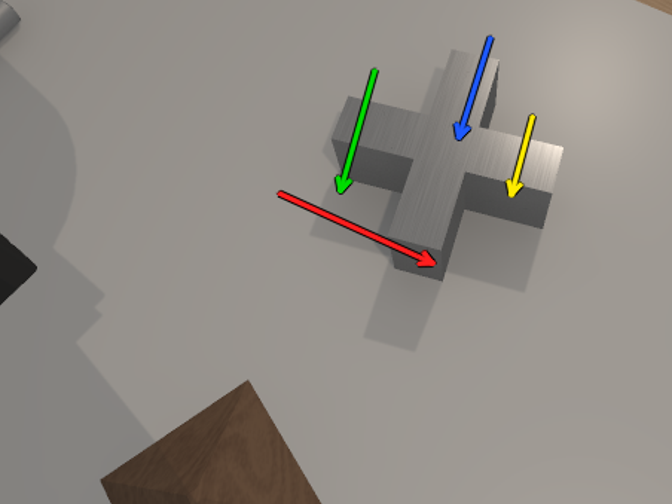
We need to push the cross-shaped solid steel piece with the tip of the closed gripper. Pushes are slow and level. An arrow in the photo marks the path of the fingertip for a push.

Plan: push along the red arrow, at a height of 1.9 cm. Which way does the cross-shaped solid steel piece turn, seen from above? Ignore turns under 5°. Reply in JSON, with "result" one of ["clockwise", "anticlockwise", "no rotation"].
{"result": "anticlockwise"}
